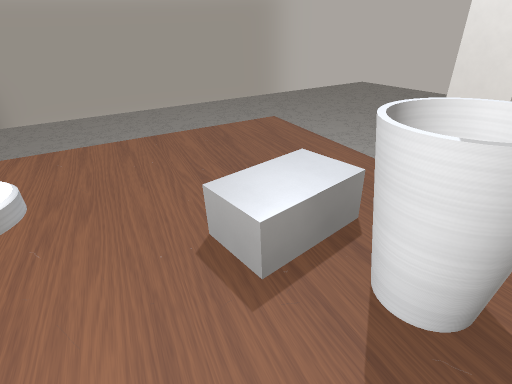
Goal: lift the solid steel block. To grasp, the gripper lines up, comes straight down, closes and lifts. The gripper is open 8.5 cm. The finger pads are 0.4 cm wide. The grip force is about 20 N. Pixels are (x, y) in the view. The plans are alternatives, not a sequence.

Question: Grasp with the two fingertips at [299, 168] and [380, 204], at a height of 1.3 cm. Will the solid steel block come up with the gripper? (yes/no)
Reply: no

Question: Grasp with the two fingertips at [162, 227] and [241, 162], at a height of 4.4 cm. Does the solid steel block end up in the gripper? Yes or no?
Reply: No

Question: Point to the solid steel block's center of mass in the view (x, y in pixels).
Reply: [285, 202]
